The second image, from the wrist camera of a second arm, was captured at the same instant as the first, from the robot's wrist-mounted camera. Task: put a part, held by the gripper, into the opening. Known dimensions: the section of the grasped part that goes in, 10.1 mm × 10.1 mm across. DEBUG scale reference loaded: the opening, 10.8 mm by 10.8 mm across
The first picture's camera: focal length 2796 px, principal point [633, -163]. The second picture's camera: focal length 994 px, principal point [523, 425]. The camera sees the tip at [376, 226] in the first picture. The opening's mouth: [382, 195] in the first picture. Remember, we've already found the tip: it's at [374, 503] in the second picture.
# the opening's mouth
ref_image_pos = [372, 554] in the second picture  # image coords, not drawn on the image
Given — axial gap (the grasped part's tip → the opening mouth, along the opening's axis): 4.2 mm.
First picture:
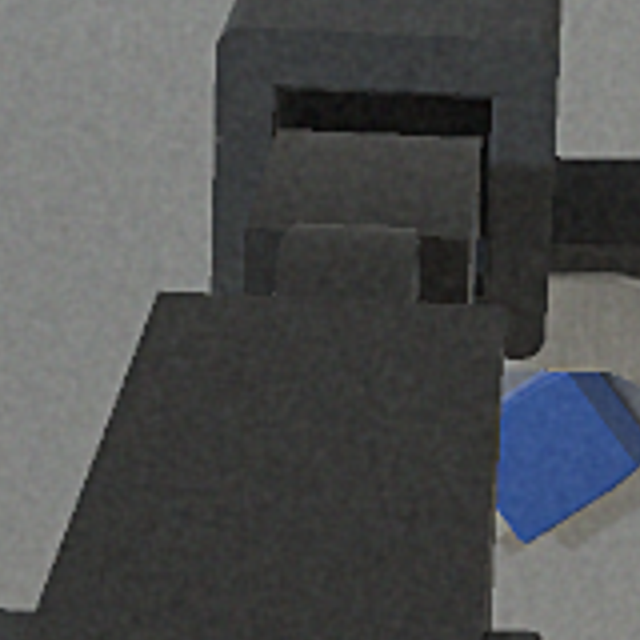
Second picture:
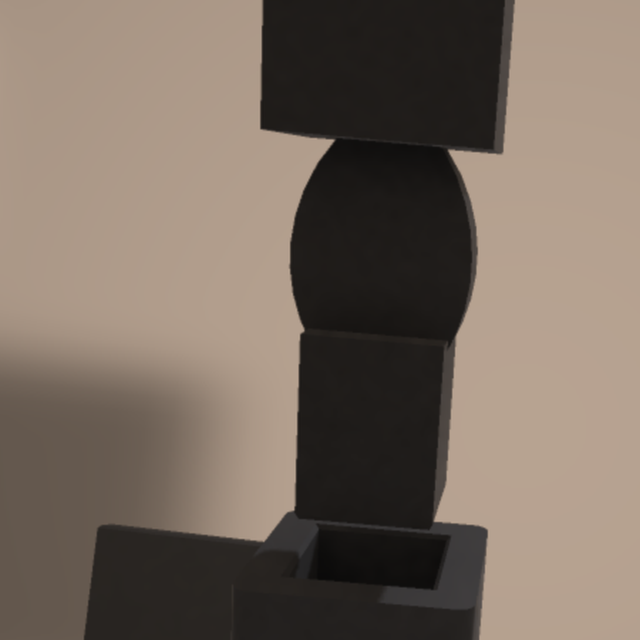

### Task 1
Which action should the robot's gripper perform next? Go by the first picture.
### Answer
It's lined up and straight, so push it straight in.
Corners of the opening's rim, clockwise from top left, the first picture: [280, 91], [492, 101], [483, 298], [275, 288]
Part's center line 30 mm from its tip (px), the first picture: [320, 505]
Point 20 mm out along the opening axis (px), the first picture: [350, 356]
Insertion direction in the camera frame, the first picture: [-0.01, -0.23, 0.97]
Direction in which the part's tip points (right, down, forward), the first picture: [-0.01, -0.23, 0.97]
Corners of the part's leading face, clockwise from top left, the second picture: [326, 480], [442, 490], [429, 530], [298, 518]
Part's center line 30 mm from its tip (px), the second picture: [395, 100]
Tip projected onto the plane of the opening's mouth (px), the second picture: [372, 554]
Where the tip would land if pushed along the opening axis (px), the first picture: [382, 195]
